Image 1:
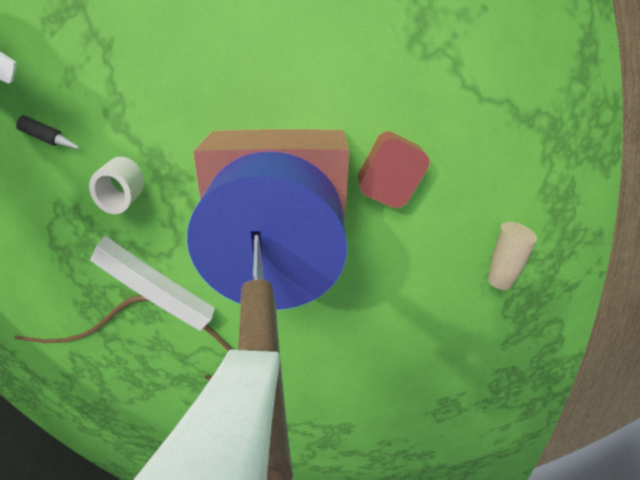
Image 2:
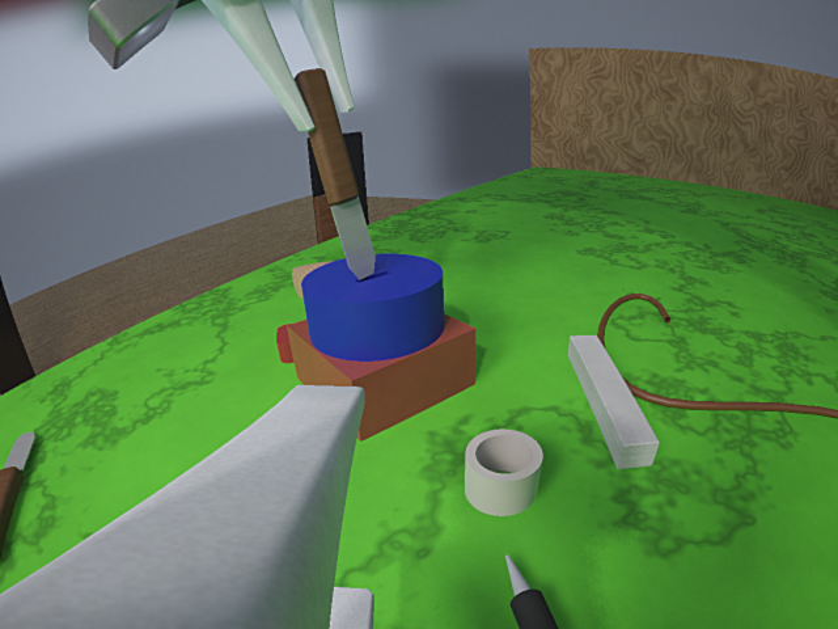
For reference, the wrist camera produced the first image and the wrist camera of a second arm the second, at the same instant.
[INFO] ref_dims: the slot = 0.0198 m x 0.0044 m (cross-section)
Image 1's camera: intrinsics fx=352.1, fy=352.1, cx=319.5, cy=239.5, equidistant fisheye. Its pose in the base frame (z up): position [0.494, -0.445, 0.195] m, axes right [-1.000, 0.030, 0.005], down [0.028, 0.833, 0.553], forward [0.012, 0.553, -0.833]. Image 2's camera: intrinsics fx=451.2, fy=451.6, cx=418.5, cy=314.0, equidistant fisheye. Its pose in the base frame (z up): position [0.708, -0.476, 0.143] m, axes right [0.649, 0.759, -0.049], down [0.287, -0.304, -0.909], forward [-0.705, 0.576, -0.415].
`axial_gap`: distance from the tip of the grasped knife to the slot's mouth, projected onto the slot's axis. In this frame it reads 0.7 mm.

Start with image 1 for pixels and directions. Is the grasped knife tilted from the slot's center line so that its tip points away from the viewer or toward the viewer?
Away
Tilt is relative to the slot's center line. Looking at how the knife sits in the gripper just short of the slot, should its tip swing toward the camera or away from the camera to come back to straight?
Its tip should swing 10° toward the camera.
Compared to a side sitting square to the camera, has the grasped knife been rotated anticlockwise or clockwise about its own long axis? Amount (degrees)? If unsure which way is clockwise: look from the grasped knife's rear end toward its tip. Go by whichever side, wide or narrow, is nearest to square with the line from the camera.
9° anticlockwise
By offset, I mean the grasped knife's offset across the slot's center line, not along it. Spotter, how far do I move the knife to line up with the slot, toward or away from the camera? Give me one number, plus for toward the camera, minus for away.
-3.4 mm
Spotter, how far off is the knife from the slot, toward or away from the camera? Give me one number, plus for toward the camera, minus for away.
+3.4 mm
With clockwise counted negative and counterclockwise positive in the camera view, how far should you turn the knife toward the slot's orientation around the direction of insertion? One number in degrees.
-5°
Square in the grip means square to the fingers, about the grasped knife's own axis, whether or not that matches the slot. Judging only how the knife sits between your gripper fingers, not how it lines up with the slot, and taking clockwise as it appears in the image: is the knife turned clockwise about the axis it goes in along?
No
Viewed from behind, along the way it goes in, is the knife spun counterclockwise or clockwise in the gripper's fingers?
counterclockwise
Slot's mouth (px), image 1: (257, 249)
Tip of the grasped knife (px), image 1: (259, 244)
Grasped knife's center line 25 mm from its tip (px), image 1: (259, 273)
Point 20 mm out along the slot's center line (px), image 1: (250, 277)
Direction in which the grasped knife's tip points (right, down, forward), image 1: [-0.15, -0.43, 0.89]
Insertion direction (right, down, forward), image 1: [-0.01, -0.55, 0.83]
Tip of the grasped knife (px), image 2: (366, 276)
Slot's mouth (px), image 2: (373, 276)
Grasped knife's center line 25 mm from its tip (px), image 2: (352, 230)
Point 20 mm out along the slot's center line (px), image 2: (370, 239)
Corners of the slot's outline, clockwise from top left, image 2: (354, 280), (386, 271), (391, 273), (359, 282)
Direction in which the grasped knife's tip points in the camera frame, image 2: [0.24, 0.90, 0.38]
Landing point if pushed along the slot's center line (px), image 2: (366, 277)
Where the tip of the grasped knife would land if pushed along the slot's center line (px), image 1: (259, 243)
